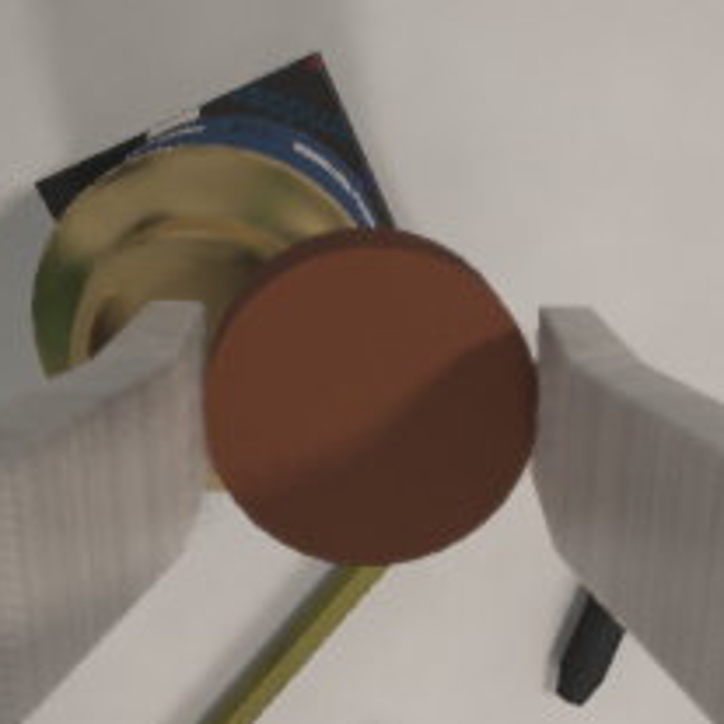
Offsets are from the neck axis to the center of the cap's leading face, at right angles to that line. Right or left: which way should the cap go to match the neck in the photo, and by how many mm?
Left, 24 mm
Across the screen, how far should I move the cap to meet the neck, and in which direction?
24 mm to the left
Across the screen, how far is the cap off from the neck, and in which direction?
24 mm to the right
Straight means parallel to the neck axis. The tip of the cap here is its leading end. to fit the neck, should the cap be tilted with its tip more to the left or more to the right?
right
